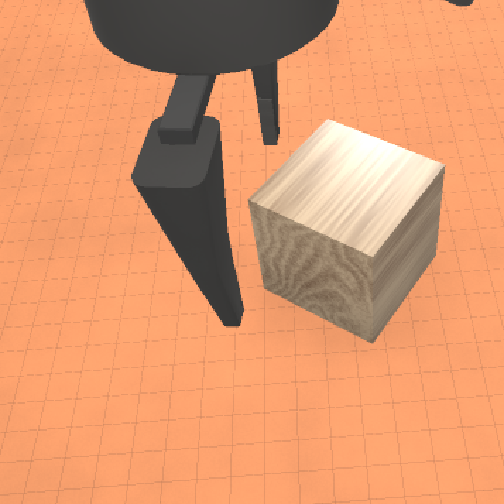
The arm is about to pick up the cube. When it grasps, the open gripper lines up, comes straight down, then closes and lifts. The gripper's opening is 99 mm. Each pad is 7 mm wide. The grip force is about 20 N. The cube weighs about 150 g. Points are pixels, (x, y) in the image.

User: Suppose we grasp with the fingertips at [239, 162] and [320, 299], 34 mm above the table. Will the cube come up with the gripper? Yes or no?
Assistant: No
